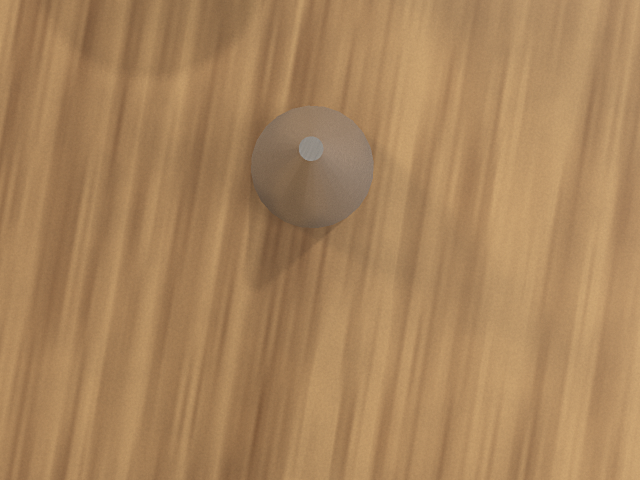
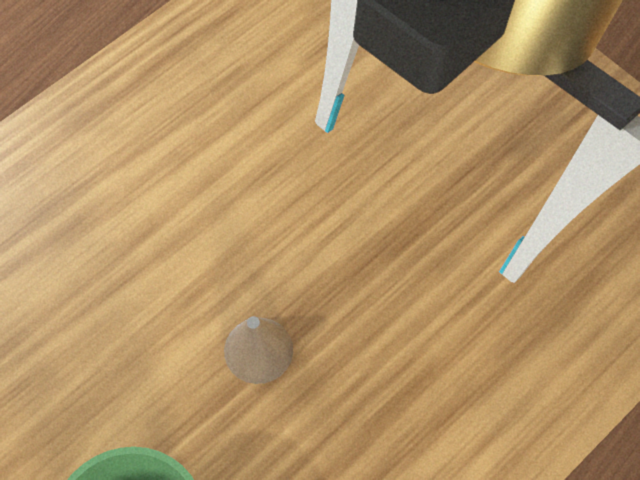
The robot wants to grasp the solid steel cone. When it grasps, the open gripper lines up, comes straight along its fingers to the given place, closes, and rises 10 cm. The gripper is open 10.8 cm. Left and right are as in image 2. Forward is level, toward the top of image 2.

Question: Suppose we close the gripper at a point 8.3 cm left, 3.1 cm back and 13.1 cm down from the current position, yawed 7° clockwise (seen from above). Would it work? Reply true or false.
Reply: true
